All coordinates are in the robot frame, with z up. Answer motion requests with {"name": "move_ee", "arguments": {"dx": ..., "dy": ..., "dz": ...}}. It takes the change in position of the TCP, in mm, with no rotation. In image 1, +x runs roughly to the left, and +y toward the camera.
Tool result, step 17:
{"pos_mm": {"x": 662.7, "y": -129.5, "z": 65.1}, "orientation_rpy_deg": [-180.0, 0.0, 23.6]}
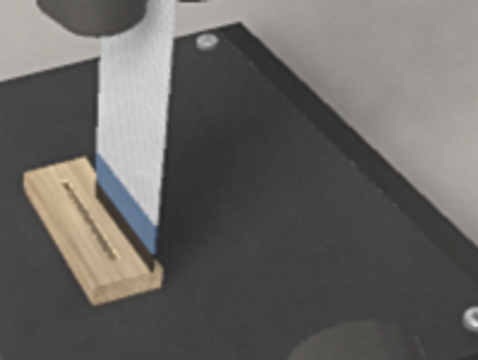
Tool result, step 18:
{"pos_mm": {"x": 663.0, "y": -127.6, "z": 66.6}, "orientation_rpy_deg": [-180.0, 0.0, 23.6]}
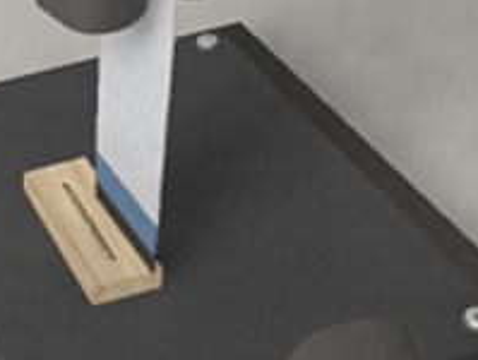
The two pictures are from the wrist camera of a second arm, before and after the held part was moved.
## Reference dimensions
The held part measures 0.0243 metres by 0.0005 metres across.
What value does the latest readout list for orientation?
[-180.0, 0.0, 23.6]
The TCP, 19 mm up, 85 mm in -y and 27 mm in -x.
{"name": "move_ee", "arguments": {"dx": -27.0, "dy": -85.0, "dz": 19.0}}
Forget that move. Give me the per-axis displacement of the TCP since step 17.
{"x": 0.3, "y": 1.9, "z": 1.5}
